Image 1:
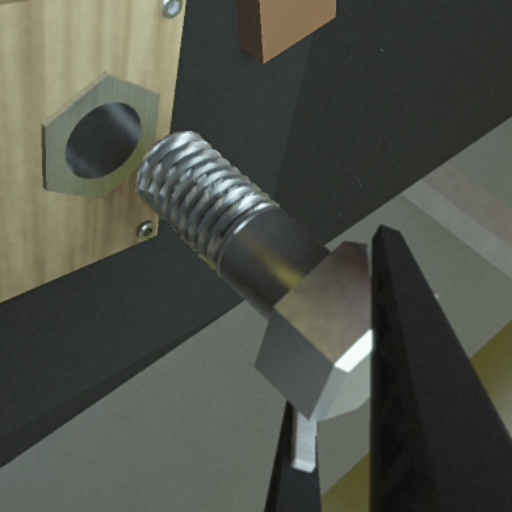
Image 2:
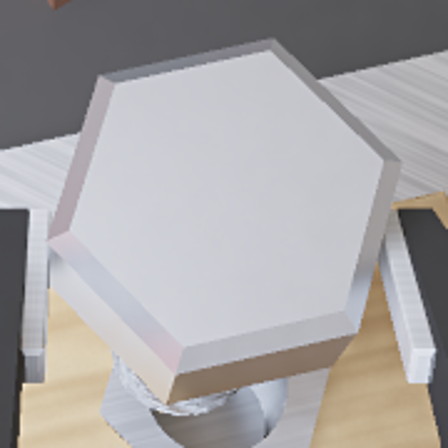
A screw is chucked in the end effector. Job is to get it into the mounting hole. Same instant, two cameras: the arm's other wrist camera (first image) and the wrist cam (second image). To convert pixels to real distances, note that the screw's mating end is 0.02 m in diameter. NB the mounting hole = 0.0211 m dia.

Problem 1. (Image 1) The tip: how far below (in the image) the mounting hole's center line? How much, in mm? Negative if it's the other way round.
-5.7

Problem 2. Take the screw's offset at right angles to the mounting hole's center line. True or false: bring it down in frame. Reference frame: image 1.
True

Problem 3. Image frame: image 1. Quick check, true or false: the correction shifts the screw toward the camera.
False

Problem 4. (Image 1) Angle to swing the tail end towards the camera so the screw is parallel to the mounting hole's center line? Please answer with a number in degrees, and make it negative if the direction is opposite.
0

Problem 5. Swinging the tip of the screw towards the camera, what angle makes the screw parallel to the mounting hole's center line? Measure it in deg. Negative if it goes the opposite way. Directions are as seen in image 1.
0

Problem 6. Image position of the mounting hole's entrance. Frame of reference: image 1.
(104, 141)

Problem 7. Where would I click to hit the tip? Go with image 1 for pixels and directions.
(168, 166)

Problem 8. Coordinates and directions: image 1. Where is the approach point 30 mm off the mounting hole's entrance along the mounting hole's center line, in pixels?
(184, 215)

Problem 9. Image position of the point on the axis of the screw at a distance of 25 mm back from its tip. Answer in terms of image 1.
(241, 233)

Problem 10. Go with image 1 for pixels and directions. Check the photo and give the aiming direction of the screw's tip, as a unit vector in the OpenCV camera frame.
[-0.69, -0.64, 0.34]

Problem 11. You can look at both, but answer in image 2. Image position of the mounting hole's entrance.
(216, 384)

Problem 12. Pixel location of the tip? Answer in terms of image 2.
(181, 346)

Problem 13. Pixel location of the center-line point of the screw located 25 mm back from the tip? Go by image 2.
(195, 301)

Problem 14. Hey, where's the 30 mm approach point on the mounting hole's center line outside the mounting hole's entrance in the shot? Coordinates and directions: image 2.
(232, 338)

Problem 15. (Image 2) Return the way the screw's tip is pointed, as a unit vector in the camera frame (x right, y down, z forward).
[-0.02, 0.26, 0.97]

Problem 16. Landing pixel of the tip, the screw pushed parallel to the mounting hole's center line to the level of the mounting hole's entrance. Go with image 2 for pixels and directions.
(175, 376)

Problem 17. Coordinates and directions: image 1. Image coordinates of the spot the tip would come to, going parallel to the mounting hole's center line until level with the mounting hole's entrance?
(115, 118)
